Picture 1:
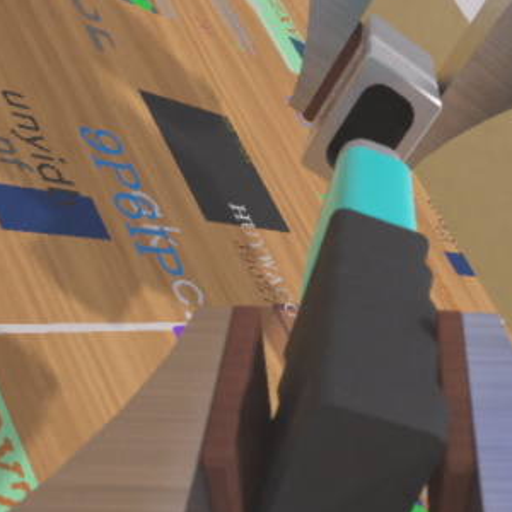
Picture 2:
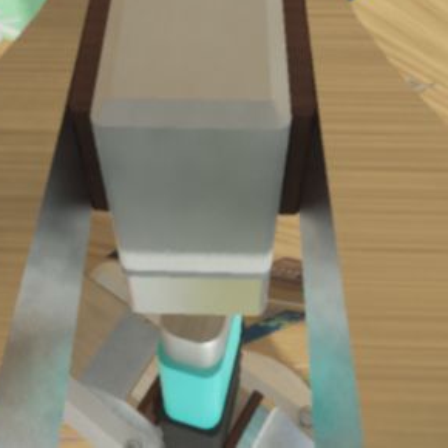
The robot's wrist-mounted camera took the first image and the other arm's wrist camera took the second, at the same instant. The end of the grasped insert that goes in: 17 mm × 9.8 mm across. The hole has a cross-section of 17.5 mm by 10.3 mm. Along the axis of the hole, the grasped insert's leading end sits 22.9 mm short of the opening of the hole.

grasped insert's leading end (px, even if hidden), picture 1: [359, 195]
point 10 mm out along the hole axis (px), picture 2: [200, 261]

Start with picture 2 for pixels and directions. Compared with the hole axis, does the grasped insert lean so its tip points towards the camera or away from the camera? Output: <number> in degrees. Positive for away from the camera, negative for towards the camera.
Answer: 0

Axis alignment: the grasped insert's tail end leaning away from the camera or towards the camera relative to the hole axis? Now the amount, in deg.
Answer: 0 deg

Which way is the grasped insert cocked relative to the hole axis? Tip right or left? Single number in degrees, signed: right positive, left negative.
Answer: 0

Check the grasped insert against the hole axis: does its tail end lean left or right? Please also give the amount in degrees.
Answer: 0 deg
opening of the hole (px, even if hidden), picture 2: [200, 224]

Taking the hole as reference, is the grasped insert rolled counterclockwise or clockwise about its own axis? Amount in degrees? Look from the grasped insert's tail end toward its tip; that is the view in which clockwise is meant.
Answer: counterclockwise, 14 deg
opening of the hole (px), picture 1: [369, 135]

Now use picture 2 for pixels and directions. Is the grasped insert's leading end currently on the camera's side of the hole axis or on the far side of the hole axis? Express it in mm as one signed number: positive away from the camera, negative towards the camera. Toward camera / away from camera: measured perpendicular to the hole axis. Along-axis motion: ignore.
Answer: 2.1
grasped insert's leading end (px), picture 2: [201, 287]

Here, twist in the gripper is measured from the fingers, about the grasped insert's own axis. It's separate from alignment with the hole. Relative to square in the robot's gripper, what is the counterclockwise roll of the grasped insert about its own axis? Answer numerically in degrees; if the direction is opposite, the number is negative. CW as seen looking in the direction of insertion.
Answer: -19
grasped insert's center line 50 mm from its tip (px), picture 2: [203, 396]
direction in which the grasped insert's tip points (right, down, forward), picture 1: [0.00, -0.59, 0.81]
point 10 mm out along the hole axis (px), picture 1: [368, 155]
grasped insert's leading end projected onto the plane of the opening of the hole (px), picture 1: [362, 145]
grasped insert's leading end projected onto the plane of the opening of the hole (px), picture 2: [199, 209]

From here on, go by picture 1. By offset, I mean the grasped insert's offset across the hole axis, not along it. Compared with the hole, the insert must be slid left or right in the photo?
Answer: Right

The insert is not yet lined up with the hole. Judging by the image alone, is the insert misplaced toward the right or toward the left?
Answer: Toward the left
